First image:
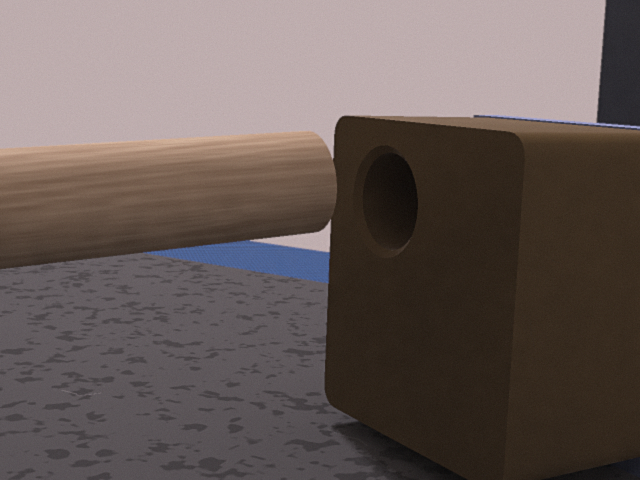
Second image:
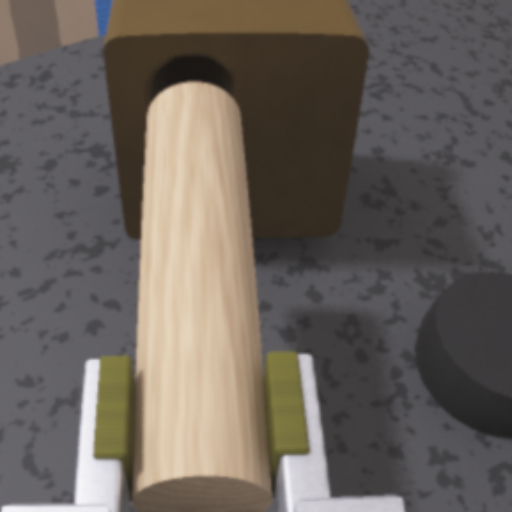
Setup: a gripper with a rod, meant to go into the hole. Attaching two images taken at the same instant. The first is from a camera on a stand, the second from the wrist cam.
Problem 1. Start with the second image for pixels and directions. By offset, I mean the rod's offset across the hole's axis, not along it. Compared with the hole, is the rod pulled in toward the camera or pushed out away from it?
Pulled in
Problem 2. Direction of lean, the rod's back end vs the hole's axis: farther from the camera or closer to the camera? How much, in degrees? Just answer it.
3° farther
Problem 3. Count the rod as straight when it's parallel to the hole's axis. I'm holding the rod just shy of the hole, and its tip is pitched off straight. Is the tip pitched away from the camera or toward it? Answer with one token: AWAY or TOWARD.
TOWARD
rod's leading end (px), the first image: [309, 181]
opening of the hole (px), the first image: [384, 201]
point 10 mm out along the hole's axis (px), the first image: [353, 202]
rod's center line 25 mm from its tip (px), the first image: [224, 189]
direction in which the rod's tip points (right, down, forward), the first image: [0.85, -0.10, 0.52]
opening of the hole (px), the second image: [192, 94]
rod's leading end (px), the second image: [193, 119]
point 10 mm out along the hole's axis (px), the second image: [193, 110]
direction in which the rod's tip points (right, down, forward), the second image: [-0.01, -0.88, 0.47]
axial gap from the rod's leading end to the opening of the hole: 0.0243 m
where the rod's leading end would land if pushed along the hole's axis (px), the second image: [192, 78]
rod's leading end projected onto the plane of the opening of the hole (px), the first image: [385, 180]
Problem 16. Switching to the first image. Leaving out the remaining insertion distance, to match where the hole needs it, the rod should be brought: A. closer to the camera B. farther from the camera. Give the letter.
B
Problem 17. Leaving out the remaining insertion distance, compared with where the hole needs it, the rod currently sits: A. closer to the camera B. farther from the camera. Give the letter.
A
